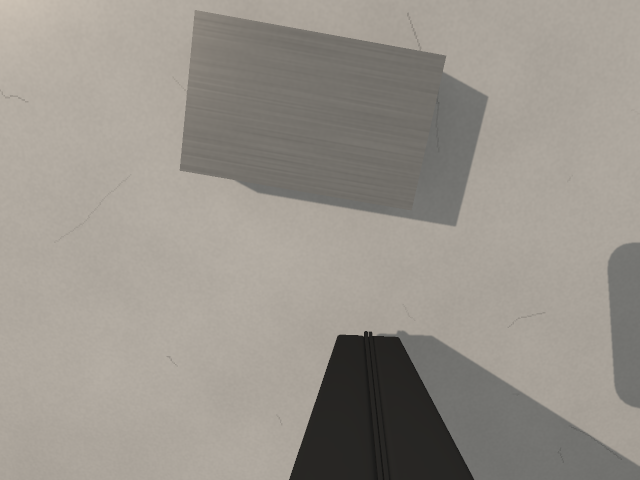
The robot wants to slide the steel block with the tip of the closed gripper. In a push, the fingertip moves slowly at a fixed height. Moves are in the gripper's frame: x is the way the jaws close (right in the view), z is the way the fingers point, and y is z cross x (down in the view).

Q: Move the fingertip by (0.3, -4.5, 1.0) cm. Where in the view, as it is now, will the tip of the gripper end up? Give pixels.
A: (396, 123)

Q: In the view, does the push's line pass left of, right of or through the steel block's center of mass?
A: Right of it

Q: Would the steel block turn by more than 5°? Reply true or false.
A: true

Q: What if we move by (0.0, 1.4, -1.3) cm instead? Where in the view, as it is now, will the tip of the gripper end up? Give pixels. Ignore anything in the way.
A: (364, 452)
